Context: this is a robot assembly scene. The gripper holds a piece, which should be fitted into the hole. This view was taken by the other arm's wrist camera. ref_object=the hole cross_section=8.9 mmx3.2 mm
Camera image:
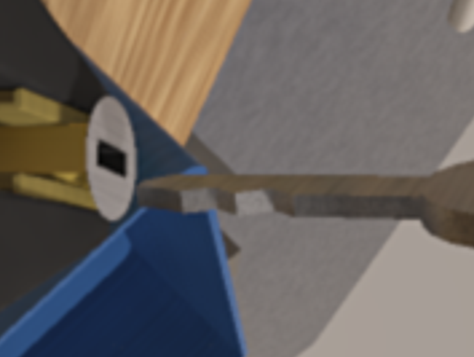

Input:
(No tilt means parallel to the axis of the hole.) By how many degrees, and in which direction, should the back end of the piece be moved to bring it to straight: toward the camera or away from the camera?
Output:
5°, away from the camera

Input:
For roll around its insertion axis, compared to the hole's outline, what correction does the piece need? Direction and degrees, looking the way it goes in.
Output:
Clockwise 26°

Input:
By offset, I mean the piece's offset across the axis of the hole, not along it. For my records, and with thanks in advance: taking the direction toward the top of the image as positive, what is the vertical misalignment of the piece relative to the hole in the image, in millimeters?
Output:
-4 mm

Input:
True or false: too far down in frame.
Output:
True
